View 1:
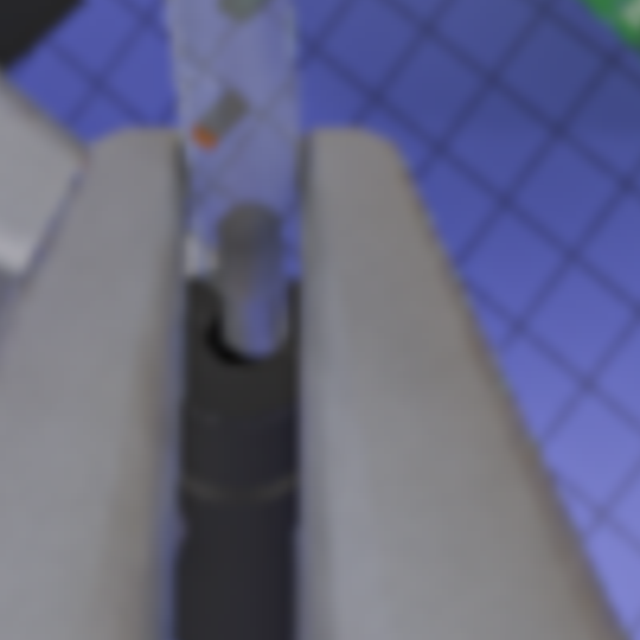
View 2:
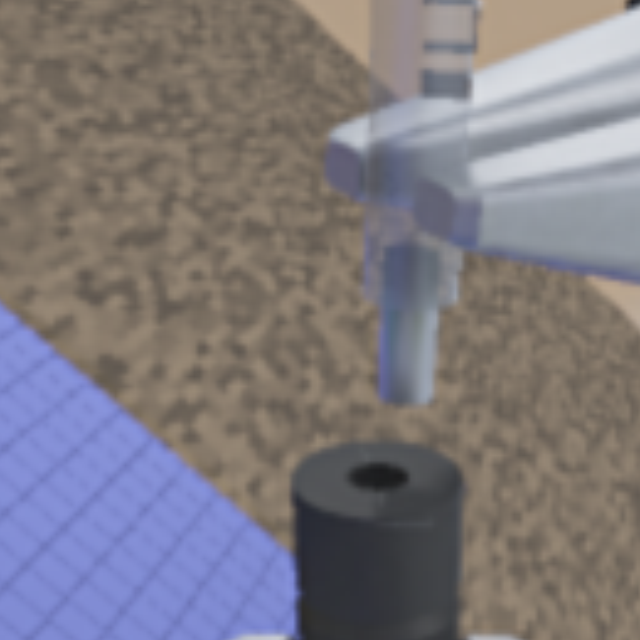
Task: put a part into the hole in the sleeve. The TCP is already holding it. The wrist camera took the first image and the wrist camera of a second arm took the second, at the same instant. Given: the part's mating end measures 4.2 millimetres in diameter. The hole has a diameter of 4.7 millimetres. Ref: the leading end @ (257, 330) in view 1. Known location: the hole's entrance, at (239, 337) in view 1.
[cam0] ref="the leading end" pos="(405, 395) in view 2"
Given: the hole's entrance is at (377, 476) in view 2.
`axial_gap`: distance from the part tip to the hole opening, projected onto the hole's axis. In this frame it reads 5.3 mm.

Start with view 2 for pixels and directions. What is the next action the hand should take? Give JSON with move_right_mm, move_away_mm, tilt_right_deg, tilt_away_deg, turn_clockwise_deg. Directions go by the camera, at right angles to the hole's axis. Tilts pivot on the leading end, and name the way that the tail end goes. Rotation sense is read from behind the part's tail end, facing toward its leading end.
{"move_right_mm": -2.1, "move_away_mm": -3.0, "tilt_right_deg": -2, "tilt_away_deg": 1, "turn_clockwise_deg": 0}
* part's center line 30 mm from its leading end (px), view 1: (231, 13)
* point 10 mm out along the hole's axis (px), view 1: (237, 246)
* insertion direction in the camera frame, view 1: [-0.04, 0.70, 0.71]
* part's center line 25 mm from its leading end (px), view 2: (422, 48)
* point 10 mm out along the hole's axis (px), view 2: (376, 351)
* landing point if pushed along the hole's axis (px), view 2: (404, 459)
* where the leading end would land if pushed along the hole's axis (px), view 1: (257, 377)
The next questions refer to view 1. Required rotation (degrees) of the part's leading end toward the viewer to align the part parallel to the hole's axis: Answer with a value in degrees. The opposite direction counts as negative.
1
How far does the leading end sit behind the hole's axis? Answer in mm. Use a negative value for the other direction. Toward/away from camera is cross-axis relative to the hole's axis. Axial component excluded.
-3.4
